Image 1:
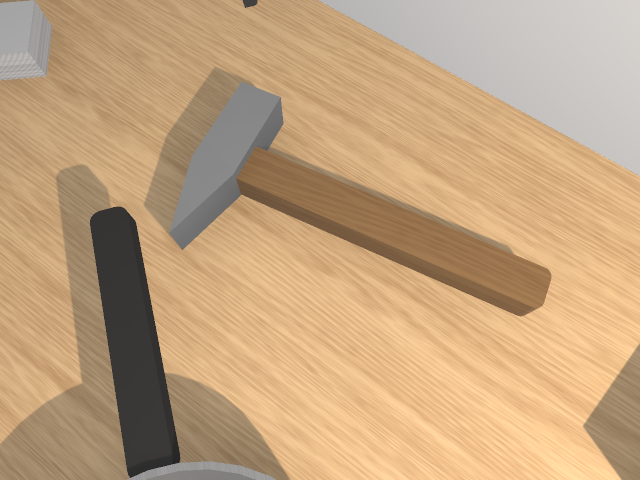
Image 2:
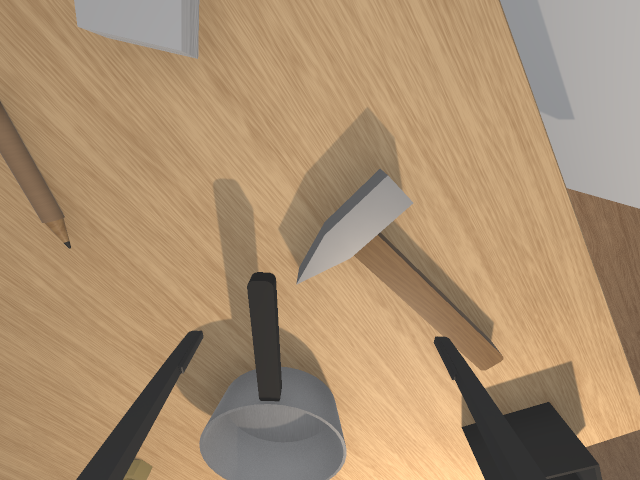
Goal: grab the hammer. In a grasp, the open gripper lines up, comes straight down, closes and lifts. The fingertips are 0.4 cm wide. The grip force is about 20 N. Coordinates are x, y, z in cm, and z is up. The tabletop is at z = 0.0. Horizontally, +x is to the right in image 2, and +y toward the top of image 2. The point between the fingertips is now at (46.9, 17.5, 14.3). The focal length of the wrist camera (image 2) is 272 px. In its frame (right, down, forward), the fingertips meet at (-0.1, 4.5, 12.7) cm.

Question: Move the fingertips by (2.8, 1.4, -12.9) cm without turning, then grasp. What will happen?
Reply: It swings in the fingers, since they grip too far from its center of mass.

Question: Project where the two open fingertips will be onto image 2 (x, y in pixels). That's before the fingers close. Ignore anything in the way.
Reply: (291, 215) and (414, 218)
